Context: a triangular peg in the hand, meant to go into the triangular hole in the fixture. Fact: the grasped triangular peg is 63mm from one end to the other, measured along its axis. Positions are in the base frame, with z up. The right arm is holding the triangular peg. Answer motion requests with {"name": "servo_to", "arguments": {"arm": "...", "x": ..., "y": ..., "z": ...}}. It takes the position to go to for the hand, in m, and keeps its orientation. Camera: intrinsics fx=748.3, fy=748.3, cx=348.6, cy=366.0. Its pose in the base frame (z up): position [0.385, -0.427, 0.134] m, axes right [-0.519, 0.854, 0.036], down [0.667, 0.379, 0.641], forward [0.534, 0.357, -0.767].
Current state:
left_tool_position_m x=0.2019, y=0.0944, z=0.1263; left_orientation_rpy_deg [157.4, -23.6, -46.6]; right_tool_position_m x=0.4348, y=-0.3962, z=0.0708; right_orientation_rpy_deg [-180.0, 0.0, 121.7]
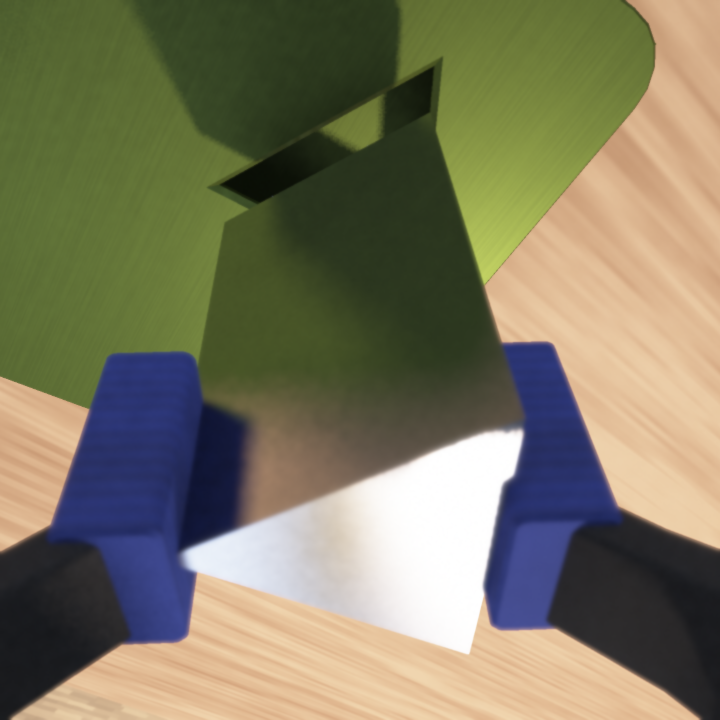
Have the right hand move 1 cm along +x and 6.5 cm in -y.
{"name": "servo_to", "arguments": {"arm": "right", "x": 0.4448, "y": -0.4612, "z": 0.0708}}

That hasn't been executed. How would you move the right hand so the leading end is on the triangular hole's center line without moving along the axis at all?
{"name": "servo_to", "arguments": {"arm": "right", "x": 0.4338, "y": -0.3962, "z": 0.0708}}
